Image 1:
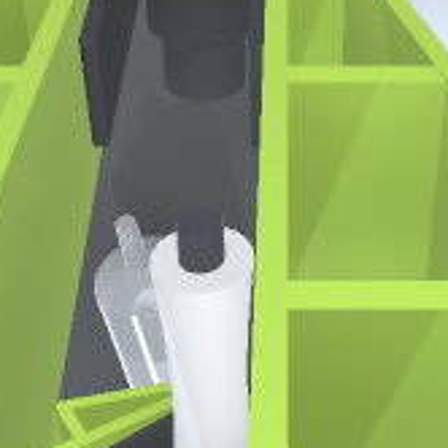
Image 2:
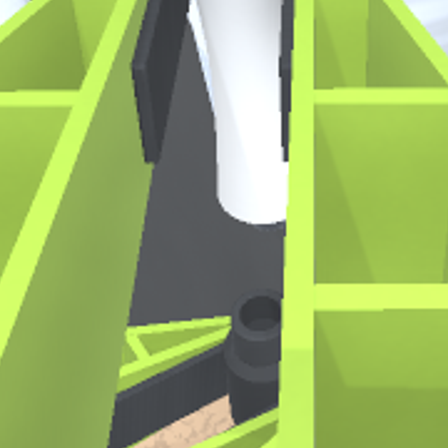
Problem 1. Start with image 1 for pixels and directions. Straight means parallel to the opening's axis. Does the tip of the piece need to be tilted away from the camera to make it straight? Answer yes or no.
no
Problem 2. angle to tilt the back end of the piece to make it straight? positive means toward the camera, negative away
-2°
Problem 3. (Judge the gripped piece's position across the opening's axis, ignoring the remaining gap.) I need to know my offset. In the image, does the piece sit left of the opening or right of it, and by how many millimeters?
Left of it, 1 mm
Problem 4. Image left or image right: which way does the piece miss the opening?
Image left
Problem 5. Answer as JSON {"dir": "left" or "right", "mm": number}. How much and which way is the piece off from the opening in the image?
{"dir": "left", "mm": 1}
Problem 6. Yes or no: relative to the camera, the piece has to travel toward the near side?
Yes
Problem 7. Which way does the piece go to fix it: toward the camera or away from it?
Toward the camera, 2 mm.
